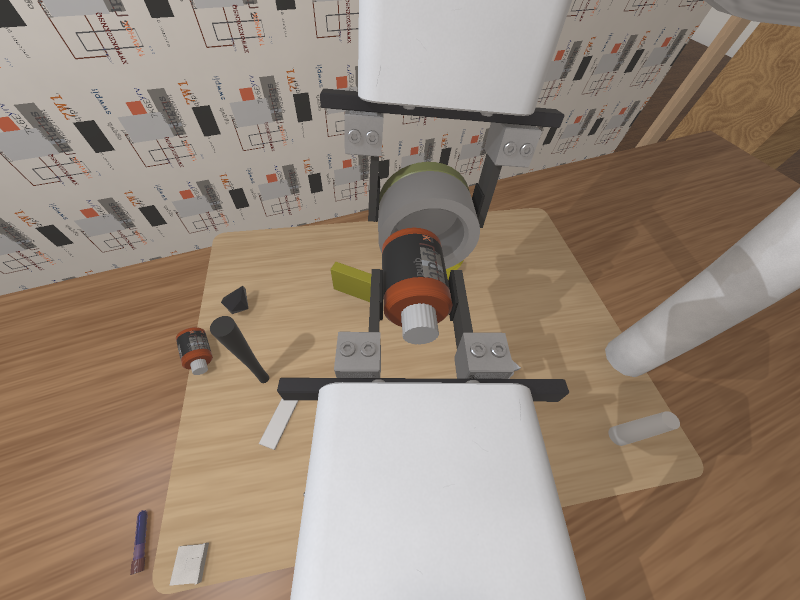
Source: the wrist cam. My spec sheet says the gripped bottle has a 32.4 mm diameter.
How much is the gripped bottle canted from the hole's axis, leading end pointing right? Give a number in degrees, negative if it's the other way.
0
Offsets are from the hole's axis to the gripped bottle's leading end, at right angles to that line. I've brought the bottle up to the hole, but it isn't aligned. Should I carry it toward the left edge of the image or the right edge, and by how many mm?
The right edge, 9.9 mm
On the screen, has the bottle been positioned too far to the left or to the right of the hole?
It has been positioned too far to the left.
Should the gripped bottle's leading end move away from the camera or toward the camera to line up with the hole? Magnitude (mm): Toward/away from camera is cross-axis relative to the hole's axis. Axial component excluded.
Toward, 3.5 mm
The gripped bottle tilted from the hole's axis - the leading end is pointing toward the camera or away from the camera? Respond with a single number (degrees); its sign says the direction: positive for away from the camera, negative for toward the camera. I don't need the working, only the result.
0
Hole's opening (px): (428, 240)
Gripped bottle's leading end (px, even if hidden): (411, 247)
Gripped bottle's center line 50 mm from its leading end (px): (419, 326)
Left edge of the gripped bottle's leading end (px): (385, 251)
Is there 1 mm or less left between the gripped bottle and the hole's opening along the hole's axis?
Yes
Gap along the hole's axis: 0.3 mm
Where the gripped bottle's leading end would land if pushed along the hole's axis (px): (411, 247)
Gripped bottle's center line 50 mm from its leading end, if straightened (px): (418, 326)
